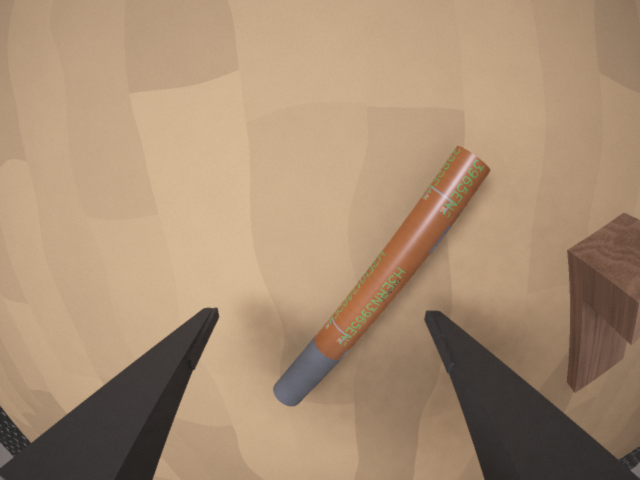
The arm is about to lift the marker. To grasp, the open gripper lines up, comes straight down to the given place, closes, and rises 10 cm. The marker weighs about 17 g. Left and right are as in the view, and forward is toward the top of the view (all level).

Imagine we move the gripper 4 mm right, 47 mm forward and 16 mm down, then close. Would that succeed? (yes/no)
no

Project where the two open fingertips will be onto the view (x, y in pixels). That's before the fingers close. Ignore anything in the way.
(227, 182) and (439, 185)

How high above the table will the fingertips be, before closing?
6 mm

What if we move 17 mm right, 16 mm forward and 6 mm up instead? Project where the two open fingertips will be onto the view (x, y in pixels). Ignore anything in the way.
(255, 286) and (480, 286)

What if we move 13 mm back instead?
(223, 337) and (419, 340)
